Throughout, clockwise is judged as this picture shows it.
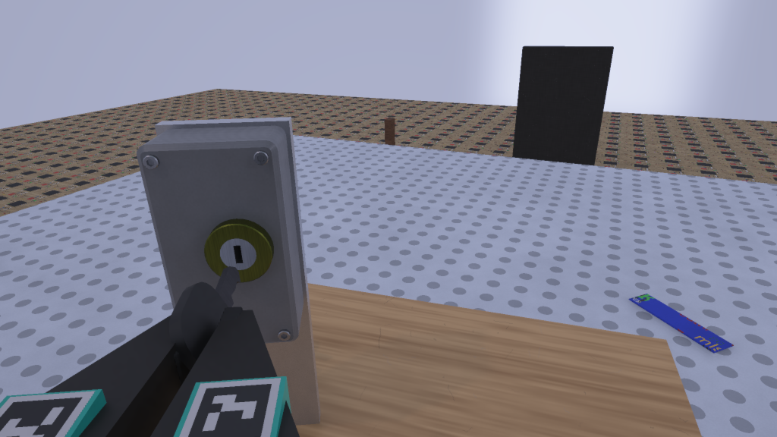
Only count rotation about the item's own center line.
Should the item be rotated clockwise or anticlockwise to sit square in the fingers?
clockwise
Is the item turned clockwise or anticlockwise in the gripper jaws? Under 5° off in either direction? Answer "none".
anticlockwise
